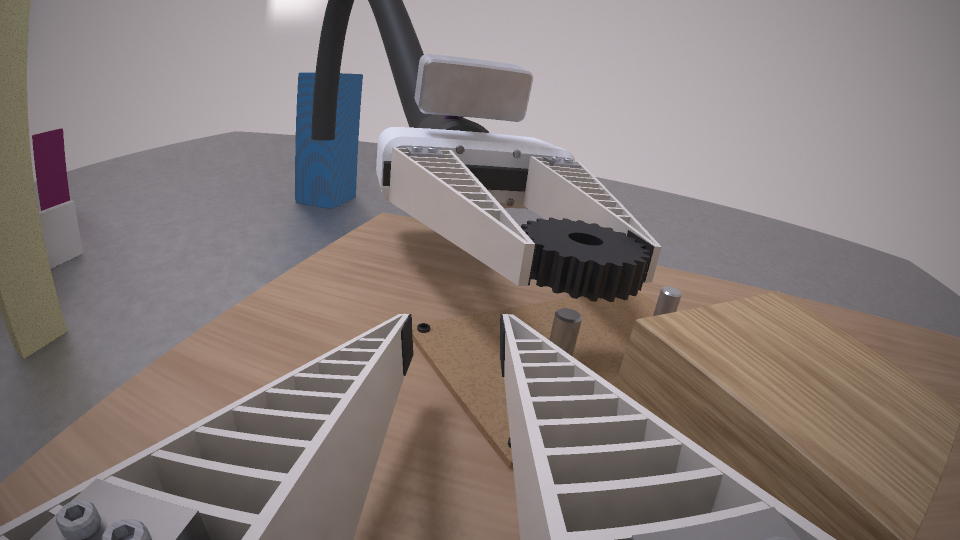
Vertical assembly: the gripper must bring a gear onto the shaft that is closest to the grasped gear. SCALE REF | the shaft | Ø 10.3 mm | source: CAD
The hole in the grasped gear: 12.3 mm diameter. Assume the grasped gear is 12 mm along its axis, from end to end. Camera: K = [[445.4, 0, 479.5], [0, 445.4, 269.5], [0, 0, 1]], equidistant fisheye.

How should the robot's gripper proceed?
It's lined up and straight, so slide it straight on.
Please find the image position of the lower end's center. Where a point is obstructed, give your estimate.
[578, 271]
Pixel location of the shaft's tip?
[569, 313]
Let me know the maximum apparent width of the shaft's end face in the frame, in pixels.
23 px
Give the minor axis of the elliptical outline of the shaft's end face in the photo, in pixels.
11 px
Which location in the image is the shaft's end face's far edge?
[570, 308]
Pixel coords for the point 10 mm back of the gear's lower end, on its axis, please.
[584, 244]
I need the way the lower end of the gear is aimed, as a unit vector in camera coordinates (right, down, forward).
[-0.12, 0.91, 0.40]
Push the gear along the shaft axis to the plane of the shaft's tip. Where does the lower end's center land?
[569, 313]
